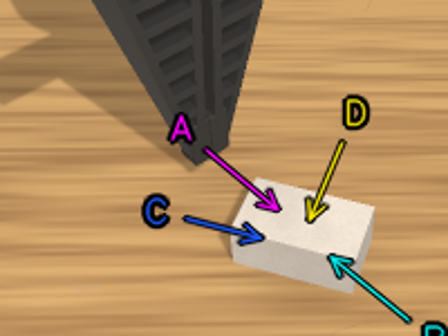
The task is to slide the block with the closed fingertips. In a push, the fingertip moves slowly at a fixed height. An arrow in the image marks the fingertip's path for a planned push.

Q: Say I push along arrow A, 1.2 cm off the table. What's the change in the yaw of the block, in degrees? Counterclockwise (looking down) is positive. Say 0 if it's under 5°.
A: 0
